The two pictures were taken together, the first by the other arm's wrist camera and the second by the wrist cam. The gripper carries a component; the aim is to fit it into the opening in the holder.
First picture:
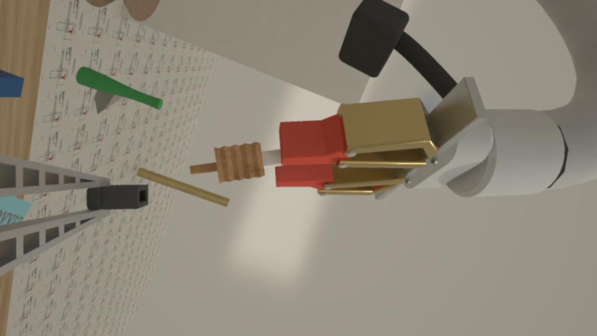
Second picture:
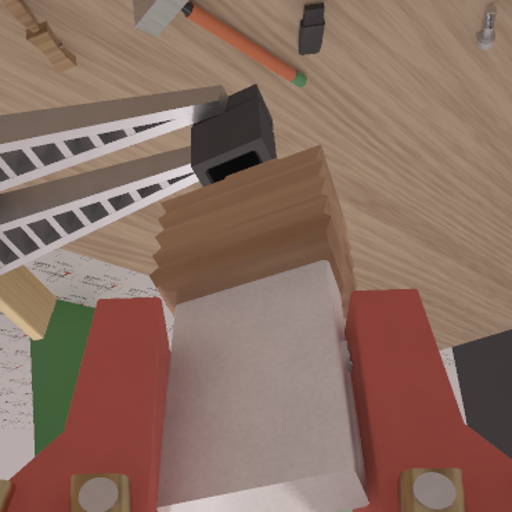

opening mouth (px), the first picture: (143, 196)
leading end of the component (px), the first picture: (191, 170)
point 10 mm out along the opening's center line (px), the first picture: (163, 195)
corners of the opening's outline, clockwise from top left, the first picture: (139, 191), (146, 190), (146, 199), (139, 202)
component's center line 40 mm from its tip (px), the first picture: (261, 160)
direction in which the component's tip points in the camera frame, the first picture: [-0.97, 0.14, -0.19]
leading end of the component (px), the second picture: (255, 176)
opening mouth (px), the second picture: (234, 170)
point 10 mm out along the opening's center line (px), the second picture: (236, 197)
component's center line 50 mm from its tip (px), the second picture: (256, 344)
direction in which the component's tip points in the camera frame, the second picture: [0.05, -0.75, 0.66]
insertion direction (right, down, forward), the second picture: [-0.01, -0.83, 0.56]
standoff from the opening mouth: 23 mm
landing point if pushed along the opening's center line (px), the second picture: (249, 110)
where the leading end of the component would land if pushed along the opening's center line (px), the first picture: (148, 170)
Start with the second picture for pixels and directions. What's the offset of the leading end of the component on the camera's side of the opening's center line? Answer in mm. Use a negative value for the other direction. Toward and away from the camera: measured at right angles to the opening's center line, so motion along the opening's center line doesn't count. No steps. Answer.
+16
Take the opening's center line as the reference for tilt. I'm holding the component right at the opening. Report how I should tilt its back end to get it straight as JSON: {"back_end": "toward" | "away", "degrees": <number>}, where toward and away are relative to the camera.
{"back_end": "away", "degrees": 8}
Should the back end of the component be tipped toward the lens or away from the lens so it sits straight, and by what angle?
Away from the lens, 8°
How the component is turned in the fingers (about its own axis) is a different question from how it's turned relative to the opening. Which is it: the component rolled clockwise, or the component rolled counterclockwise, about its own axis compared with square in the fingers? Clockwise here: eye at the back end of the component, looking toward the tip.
counterclockwise
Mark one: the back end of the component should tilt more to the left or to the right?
right
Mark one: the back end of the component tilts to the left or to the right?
left
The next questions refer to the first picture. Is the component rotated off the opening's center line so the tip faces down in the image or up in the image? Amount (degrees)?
down, 8°
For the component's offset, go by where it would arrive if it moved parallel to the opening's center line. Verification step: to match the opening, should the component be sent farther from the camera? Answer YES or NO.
NO
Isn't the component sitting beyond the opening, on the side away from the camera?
Yes
